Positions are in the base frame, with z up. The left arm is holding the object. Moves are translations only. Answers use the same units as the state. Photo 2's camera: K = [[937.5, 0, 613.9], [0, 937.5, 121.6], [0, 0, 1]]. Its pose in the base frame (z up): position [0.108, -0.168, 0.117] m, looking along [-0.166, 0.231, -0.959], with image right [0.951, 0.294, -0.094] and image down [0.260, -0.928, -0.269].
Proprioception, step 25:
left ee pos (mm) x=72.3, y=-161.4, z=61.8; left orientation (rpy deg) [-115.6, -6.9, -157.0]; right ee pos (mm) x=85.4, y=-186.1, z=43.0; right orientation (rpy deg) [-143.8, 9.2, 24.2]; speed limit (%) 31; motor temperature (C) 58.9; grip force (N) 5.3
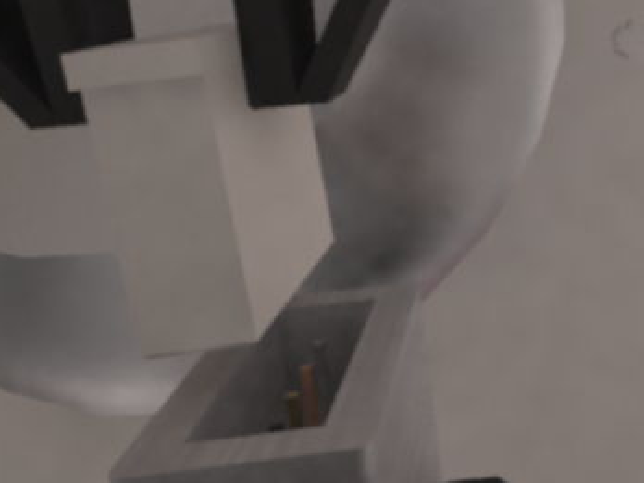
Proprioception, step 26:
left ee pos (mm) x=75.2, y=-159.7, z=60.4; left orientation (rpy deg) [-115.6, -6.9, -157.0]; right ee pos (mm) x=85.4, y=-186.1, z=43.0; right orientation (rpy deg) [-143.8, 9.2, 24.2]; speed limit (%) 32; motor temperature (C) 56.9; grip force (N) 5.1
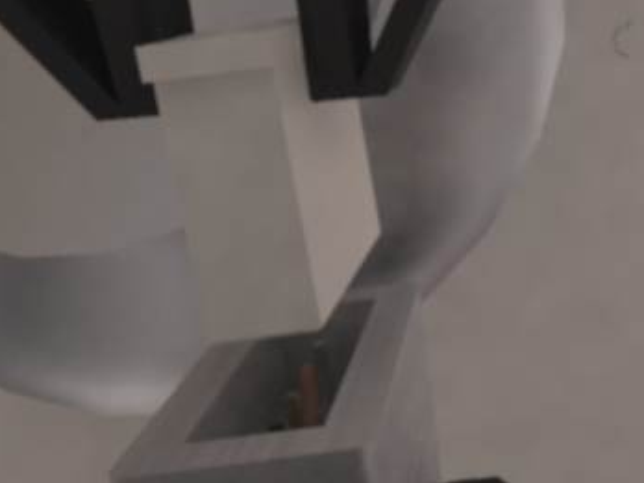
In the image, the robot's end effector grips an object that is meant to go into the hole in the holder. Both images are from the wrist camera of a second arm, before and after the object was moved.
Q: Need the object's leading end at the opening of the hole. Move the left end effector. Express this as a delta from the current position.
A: x=2.6, y=-4.6, z=3.4
